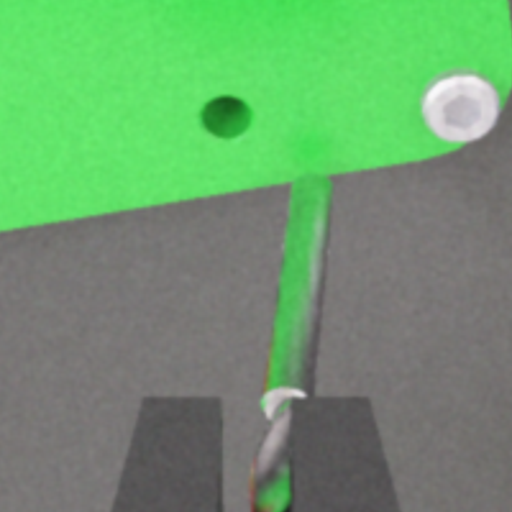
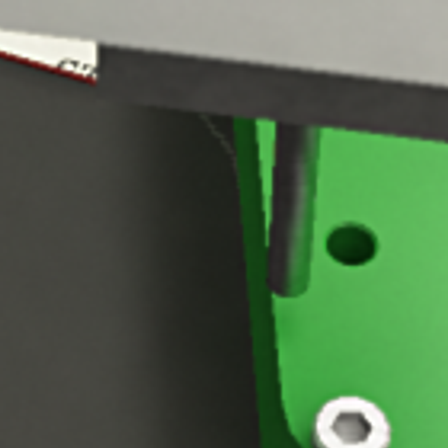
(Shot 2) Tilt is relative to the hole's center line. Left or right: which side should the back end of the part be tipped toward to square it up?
Right
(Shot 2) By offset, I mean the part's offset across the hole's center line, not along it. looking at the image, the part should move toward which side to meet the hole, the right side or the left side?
the right side
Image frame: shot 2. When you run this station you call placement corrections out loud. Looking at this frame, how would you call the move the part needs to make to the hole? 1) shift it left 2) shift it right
2
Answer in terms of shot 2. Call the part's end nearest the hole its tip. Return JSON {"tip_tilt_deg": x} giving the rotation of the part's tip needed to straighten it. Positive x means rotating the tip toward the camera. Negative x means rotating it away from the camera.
{"tip_tilt_deg": -6}
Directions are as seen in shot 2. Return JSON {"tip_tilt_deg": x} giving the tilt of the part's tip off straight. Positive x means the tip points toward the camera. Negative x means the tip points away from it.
{"tip_tilt_deg": 6}
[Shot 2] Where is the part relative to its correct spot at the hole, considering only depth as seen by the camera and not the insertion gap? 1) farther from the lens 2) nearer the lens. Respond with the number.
2
